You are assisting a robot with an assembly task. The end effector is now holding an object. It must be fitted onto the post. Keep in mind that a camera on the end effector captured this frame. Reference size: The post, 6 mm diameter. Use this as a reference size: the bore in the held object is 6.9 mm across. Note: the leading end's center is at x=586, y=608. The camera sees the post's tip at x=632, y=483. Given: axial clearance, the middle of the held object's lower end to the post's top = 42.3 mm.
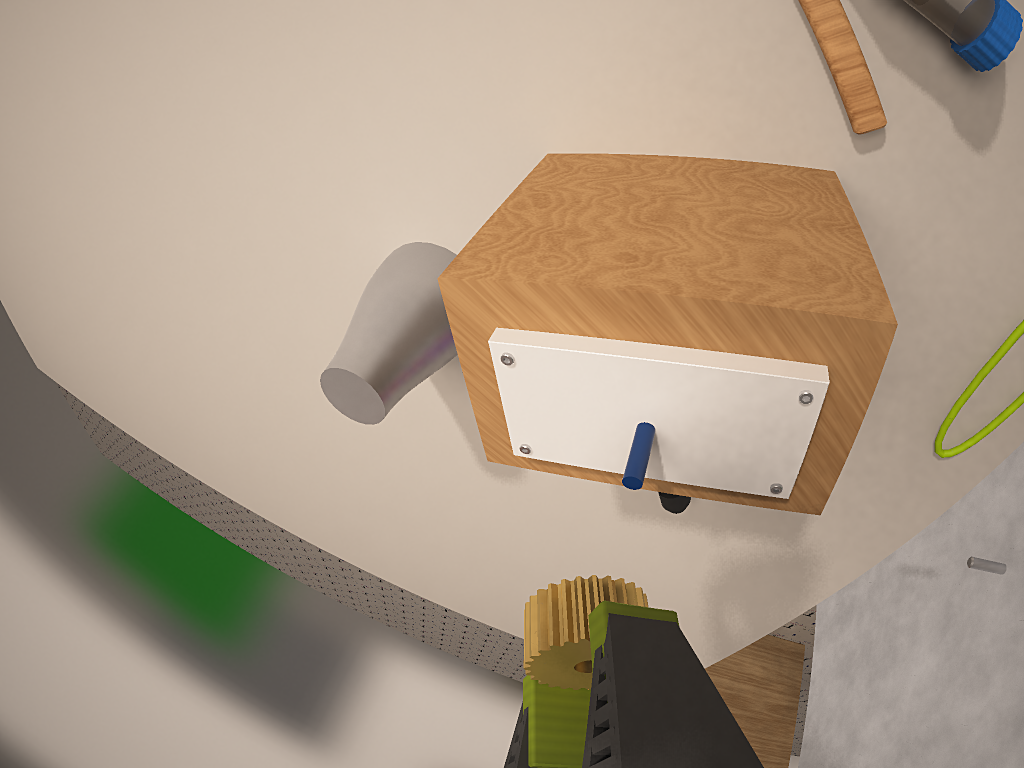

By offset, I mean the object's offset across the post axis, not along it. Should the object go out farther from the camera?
Yes
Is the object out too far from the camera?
No
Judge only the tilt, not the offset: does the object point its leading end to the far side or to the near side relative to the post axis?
Far side
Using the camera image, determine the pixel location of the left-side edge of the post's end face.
x=622, y=480
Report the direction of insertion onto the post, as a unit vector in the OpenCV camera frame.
[0.34, -0.66, 0.67]
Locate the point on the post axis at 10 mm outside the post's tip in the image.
x=624, y=512
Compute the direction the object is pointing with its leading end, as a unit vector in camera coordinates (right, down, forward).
[0.02, -0.59, 0.81]
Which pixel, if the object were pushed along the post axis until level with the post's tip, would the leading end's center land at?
x=627, y=467
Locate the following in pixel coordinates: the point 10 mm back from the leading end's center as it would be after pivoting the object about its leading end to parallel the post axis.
x=573, y=647
